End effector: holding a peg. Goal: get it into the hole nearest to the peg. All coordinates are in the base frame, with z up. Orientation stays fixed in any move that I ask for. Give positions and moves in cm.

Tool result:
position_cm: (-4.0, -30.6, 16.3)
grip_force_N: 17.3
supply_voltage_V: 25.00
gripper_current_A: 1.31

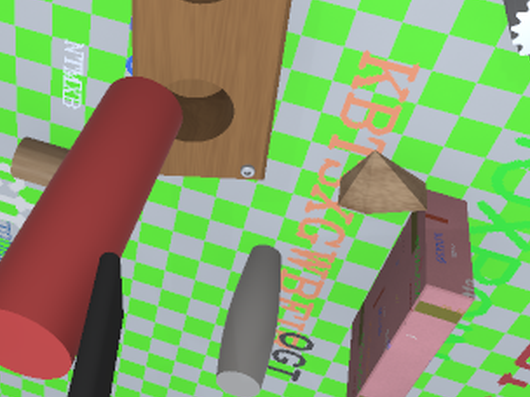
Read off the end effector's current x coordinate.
-4.0 cm
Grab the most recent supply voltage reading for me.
25.00 V
